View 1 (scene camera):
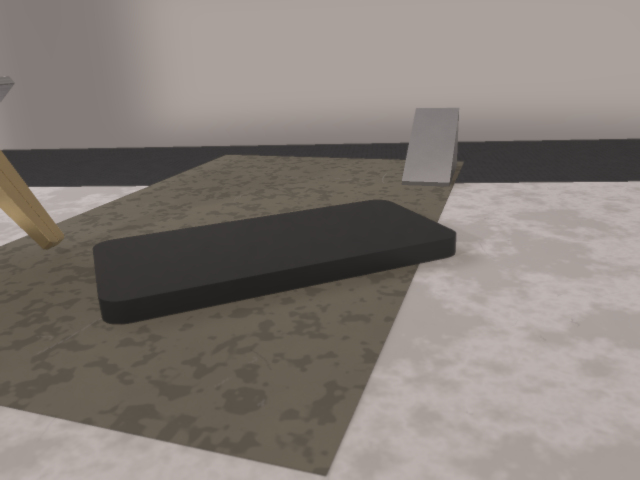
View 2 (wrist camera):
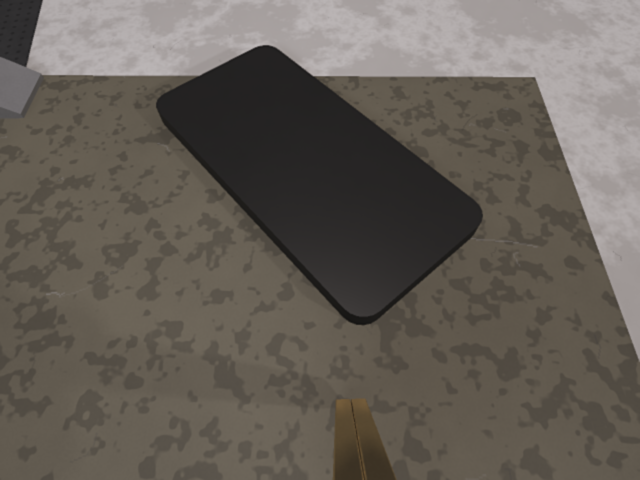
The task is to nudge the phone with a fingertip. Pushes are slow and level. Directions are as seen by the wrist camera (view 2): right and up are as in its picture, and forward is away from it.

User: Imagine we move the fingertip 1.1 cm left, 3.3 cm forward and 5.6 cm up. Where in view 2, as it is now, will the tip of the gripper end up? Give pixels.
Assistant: [320, 247]

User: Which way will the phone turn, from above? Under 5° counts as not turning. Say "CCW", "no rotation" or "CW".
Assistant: CCW

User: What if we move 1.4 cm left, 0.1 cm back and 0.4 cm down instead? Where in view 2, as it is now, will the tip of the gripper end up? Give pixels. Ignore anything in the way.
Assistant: [311, 417]

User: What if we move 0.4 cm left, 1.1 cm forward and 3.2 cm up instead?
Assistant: [337, 311]

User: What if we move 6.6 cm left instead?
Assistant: [164, 406]
